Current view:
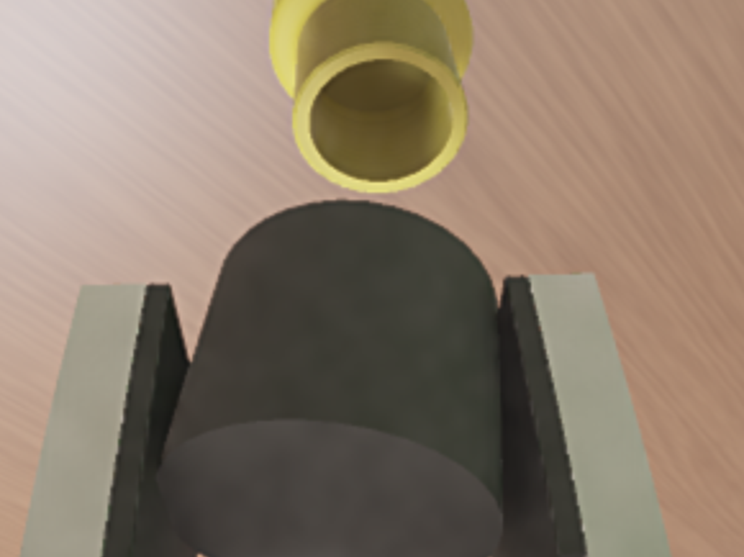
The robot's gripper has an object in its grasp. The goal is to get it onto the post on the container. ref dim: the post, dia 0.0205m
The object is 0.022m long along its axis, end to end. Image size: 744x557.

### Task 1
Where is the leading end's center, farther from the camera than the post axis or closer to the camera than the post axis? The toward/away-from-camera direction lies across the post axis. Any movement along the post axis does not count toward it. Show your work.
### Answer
Leading end at [356, 310], post at [381, 123]
Gap along the axis ≈ 28.4 mm
Pushed straight on, it lands at [347, 138]
Its miss has a component of 12.6 px farther from the camera
Scale that way ≈ 7.28 px/mm
Offset = 12.6 / 7.28 = 1.7 mm
Answer: Farther
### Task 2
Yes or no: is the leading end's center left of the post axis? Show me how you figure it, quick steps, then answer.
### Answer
Leading end at [356, 310], post at [381, 123]
Gap along the axis ≈ 28.4 mm
Pushed straight on, it lands at [347, 138]
Its miss has a component of 34.6 px left
Scale that way ≈ 8.63 px/mm
Offset = 34.6 / 8.63 = 4.0 mm
Answer: Yes
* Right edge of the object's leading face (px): [497, 312]
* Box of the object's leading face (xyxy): [217, 197, 497, 399]
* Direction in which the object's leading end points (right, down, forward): [0.11, -0.68, 0.72]
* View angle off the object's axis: 45°
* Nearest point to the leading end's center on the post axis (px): [400, 293]
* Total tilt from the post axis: 8°
